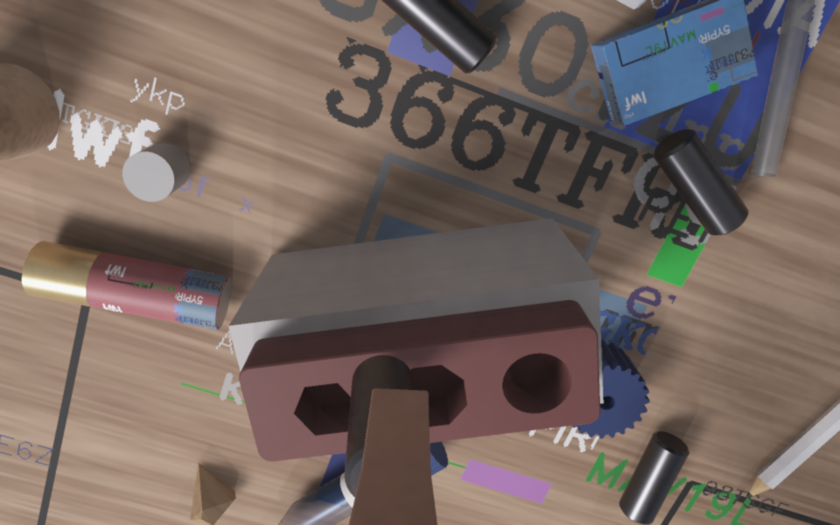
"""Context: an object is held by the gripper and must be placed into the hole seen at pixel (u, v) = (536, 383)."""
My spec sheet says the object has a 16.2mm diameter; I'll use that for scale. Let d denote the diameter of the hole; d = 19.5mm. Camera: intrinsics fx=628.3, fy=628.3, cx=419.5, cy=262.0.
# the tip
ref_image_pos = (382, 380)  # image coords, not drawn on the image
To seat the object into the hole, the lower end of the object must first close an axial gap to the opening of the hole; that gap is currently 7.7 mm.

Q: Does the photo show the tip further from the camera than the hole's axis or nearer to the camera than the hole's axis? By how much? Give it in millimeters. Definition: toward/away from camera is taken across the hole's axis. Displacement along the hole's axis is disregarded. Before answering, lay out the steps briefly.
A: Tip at (382, 380), hole at (536, 383)
Gap along the axis ≈ 7.7 mm
Pushed straight in, it lands at (383, 365)
Its miss has a component of 40.1 px nearer to the camera
Scale that way ≈ 3.14 px/mm
Offset = 40.1 / 3.14 = 12.8 mm
So: Nearer, 12.8 mm
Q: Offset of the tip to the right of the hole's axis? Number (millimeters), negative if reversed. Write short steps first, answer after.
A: Tip at (382, 380), hole at (536, 383)
Gap along the axis ≈ 7.7 mm
Pushed straight in, it lands at (383, 365)
Its miss has a component of 148.7 px to the left
Scale that way ≈ 3.6 px/mm
Offset = 148.7 / 3.6 = 41.3 mm
So: -41.3
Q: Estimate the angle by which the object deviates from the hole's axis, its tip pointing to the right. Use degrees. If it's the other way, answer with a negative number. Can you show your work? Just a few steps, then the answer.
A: Tip at (382, 380)
10 mm back along its center line: (382, 400)
If it were straight, that would be at (381, 401)
The difference has a component of 1.9 px to the right
At about 4.0 px/mm, that's 1.9 / 4.0 = 0.5 mm
Its back end leans asin(0.5 / 10) = 3° that way, so its tip points to the left
So: -3
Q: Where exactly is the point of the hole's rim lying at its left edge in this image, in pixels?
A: (502, 388)
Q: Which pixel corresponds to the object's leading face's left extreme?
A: (357, 384)
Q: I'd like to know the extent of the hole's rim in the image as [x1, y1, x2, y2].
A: [502, 353, 571, 413]
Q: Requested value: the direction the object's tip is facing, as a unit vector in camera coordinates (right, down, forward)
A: [-0.06, -0.33, 0.94]
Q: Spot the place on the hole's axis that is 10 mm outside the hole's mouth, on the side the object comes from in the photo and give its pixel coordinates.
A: (544, 403)
